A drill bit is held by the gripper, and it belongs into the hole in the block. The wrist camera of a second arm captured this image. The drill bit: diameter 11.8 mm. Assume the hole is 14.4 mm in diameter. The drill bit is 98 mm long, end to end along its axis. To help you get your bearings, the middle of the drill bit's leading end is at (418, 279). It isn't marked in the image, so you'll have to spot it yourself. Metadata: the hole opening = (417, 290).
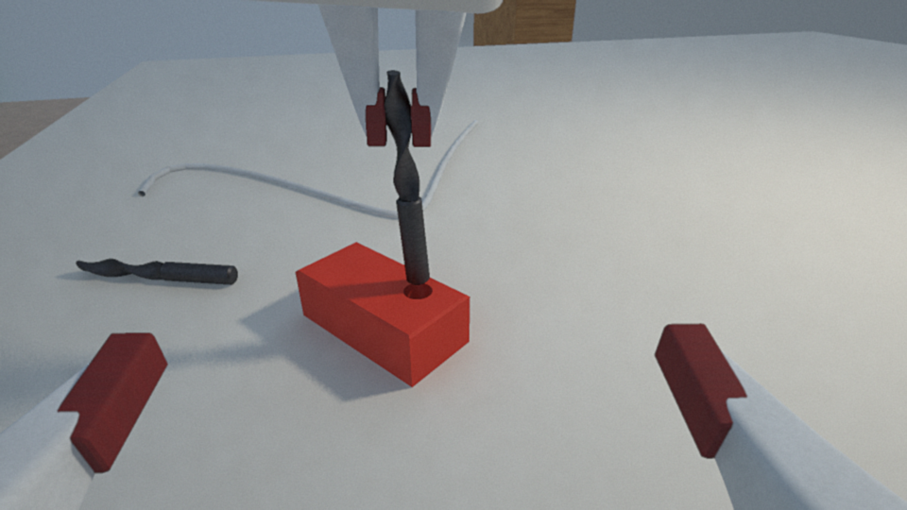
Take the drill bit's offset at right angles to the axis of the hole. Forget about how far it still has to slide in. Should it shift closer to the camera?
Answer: Yes

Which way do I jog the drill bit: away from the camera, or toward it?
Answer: toward

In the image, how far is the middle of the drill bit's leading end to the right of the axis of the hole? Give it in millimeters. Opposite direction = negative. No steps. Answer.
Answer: 0.5

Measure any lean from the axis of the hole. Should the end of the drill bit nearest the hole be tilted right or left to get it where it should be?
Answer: left

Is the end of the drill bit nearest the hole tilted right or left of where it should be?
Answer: right
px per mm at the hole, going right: 2.1
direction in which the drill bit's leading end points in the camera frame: [0.06, 0.86, 0.51]
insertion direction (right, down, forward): [0.00, 0.86, 0.51]
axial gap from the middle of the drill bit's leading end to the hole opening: 3.0 mm
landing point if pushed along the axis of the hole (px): (418, 284)
